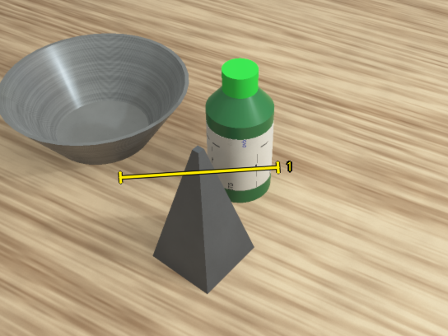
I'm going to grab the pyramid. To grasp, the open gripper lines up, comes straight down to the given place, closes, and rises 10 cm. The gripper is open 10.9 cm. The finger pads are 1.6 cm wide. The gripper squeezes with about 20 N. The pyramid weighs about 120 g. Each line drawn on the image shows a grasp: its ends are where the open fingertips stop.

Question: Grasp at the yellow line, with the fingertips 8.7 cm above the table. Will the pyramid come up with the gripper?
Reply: Yes.
